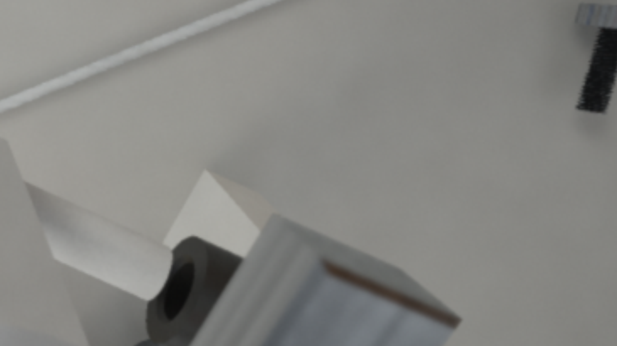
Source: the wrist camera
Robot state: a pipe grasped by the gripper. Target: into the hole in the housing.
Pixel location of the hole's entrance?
(174, 288)
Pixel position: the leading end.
(156, 272)
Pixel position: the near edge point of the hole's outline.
(186, 294)
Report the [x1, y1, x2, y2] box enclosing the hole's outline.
[158, 260, 191, 317]
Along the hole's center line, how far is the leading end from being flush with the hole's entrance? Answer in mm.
5.7 mm
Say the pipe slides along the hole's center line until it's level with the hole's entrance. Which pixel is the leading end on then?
(178, 282)
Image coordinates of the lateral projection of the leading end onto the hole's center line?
(153, 278)
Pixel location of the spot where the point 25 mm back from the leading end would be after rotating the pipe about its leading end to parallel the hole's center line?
(60, 229)
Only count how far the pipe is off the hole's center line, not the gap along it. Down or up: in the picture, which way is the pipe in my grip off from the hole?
up
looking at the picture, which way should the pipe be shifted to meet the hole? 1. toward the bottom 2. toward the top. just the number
1
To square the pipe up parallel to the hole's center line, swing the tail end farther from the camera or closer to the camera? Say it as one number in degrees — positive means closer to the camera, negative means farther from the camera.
+1
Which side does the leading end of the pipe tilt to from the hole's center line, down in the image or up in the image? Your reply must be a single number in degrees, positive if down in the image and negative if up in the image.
0
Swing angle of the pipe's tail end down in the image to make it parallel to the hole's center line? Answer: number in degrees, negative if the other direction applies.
0
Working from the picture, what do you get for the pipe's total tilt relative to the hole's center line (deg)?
1°
